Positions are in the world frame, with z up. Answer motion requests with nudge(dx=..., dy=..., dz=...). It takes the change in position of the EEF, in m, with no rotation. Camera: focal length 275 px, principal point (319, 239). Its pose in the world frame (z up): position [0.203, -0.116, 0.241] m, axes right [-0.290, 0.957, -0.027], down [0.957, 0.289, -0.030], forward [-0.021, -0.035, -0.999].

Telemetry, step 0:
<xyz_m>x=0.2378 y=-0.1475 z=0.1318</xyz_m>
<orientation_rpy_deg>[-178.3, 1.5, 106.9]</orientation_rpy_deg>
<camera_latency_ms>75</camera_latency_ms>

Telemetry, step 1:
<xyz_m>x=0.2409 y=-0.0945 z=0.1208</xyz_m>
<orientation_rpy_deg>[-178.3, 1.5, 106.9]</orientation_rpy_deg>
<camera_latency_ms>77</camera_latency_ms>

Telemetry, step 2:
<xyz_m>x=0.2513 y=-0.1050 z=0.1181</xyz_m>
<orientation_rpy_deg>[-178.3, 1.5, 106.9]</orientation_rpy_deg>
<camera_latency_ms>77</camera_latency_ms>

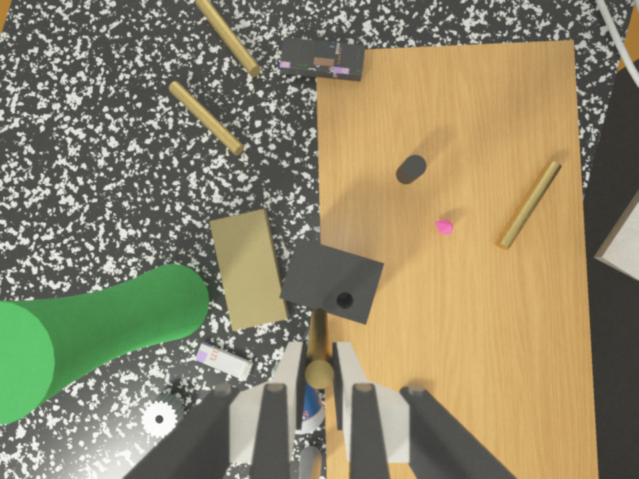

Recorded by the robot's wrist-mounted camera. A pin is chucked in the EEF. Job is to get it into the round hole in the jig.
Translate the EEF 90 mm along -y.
nudge(dx=0.0000, dy=-0.0900, dz=0.0000)
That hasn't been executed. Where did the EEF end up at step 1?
x=0.2409 y=-0.0945 z=0.1208
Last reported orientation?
[-178.3, 1.5, 106.9]
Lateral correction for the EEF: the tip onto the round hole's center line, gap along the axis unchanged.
nudge(dx=-0.0143, dy=0.0144, dz=0.0000)
